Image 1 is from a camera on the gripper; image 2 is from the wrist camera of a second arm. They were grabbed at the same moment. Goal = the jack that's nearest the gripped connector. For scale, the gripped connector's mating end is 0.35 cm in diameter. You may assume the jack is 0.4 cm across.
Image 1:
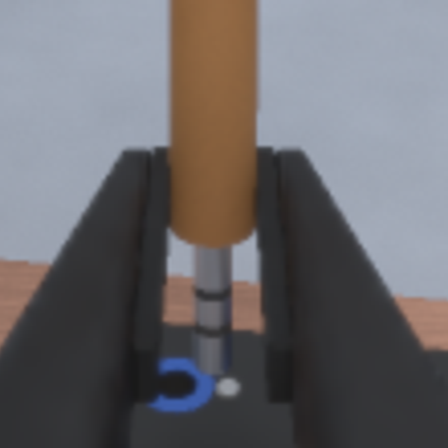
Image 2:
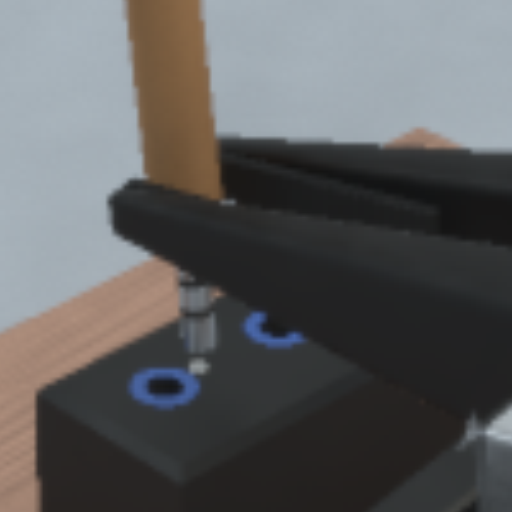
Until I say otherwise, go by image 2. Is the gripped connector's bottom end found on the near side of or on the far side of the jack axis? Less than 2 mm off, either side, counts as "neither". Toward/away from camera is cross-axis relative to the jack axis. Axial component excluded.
neither
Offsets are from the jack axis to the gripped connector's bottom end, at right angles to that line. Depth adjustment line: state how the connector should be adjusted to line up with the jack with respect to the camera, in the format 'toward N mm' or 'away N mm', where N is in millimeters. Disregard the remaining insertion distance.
toward 1.3 mm
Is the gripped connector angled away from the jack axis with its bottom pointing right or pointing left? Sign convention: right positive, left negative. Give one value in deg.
5
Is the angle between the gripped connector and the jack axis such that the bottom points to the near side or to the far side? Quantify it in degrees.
near side, 4°
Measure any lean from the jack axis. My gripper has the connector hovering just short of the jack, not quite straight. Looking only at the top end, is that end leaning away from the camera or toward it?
Away from the camera.
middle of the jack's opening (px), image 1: [175, 384]
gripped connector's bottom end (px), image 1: [212, 368]
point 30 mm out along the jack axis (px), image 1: [173, 98]
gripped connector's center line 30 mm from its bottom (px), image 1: [213, 52]
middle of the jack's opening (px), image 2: [164, 387]
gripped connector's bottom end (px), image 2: [201, 348]
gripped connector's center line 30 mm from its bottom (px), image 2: [171, 78]
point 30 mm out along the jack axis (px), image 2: [161, 127]
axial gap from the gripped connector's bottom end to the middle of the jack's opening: 3.8 mm
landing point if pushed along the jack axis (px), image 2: [201, 380]
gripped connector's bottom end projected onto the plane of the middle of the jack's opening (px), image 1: [212, 402]
